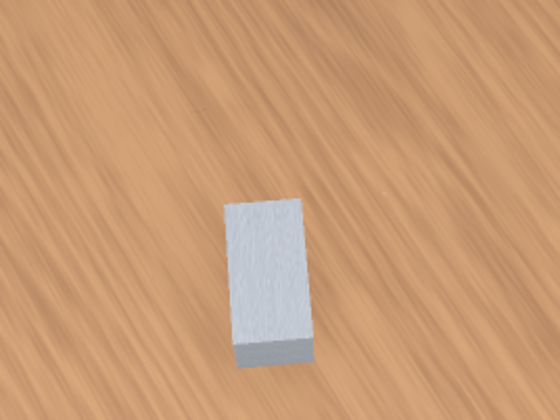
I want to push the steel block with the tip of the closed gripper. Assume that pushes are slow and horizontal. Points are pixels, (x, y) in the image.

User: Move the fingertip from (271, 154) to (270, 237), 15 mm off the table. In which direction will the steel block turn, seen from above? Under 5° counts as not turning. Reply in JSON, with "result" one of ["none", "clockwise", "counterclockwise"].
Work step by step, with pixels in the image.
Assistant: In the image, it goes mostly down.
The center of mass is at (269, 283).
The push's line passes through the center of mass.
Pushing down, through the center of mass, slides it with almost no turn.
Answer: {"result": "none"}
